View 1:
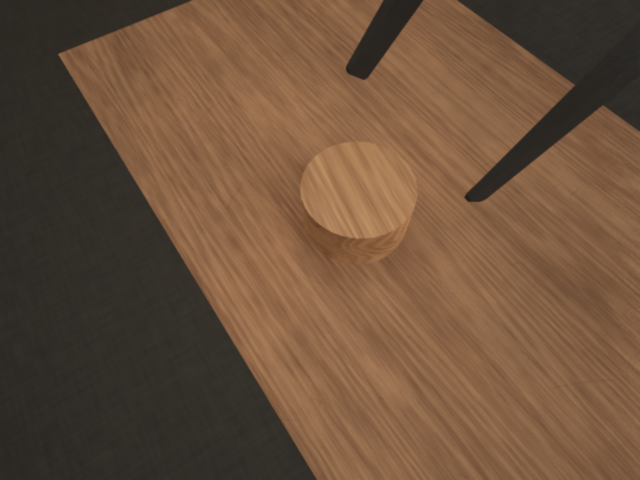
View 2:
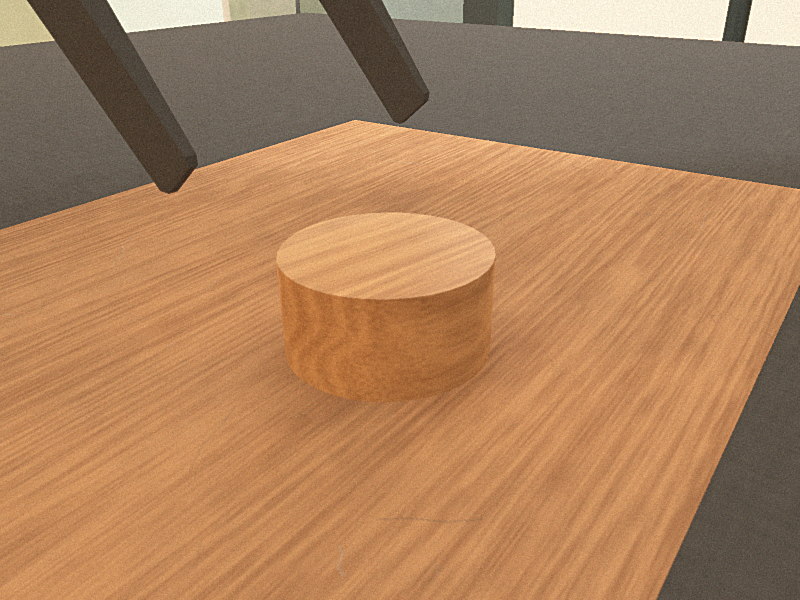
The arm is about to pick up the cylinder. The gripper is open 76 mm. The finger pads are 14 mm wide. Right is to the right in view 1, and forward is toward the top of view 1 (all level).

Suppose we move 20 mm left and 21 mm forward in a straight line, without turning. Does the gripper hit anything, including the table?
No
